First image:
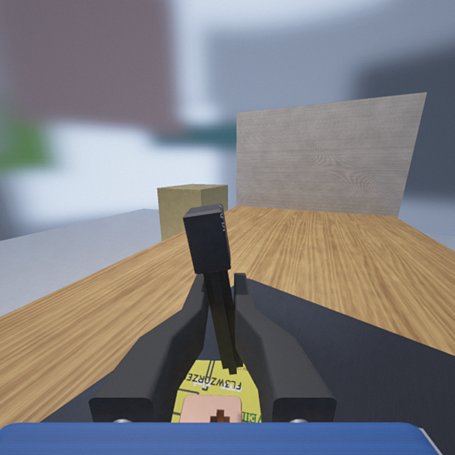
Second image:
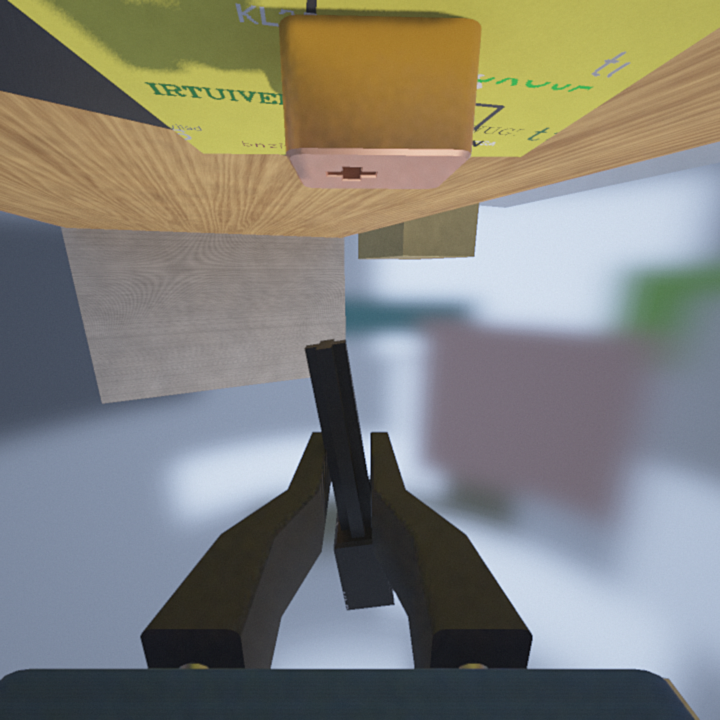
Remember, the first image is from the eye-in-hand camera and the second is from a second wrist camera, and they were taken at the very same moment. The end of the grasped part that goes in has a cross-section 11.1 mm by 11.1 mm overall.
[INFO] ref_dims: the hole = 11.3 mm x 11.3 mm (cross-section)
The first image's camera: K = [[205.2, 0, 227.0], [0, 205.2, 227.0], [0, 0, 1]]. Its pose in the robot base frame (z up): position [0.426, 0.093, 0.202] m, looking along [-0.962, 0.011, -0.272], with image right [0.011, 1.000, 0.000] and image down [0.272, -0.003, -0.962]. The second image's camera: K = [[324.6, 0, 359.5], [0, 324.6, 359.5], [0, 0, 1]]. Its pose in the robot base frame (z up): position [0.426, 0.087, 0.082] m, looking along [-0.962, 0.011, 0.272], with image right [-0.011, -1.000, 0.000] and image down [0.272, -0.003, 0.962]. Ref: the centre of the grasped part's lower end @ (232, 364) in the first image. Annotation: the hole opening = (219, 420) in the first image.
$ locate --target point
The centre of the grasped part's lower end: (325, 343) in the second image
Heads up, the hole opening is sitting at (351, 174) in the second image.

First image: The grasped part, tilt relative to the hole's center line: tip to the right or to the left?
right
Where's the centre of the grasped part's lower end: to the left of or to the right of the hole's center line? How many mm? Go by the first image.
7.4 mm right
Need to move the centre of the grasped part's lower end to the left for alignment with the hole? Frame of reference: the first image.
yes
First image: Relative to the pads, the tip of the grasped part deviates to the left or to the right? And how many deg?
8.6° right
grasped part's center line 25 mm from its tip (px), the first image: (225, 326)
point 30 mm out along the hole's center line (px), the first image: (219, 381)
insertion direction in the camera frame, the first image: [0.00, 0.96, 0.27]
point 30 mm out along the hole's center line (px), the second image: (352, 304)
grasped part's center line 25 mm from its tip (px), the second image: (340, 426)
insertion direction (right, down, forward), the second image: [0.00, -0.96, -0.27]
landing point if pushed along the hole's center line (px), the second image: (320, 175)
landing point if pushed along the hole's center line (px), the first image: (232, 418)
